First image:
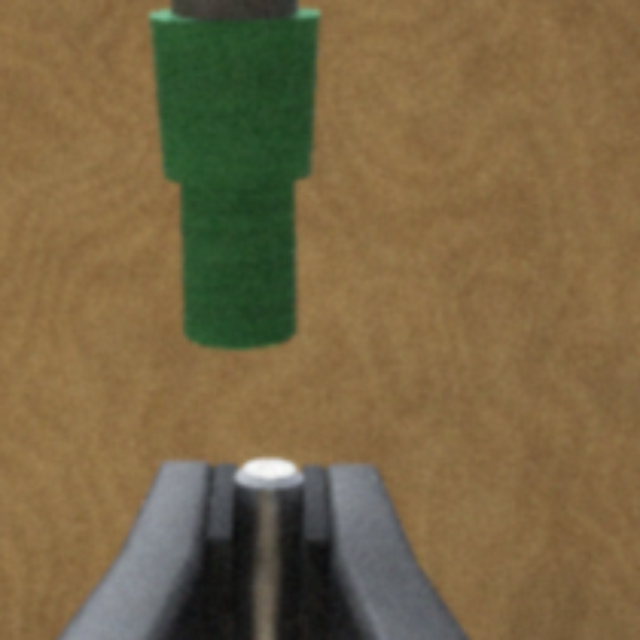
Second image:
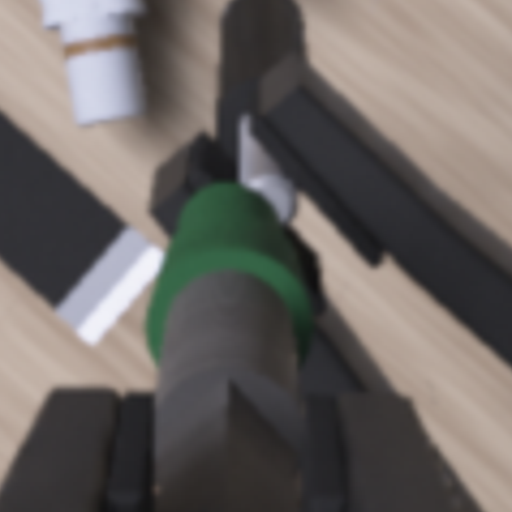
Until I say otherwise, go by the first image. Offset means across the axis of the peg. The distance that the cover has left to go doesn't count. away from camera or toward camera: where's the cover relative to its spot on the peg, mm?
away from camera, 2.9 mm
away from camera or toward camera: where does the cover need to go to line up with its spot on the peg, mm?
toward camera, 2.9 mm
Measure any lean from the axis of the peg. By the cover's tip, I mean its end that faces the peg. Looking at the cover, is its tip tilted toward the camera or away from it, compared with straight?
away
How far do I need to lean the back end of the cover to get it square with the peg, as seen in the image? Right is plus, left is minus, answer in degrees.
2°
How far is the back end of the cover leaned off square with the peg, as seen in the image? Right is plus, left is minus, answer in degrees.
-2°
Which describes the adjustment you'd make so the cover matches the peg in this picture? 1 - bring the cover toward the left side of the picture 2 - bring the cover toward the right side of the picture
2
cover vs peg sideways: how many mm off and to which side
2.9 mm, left
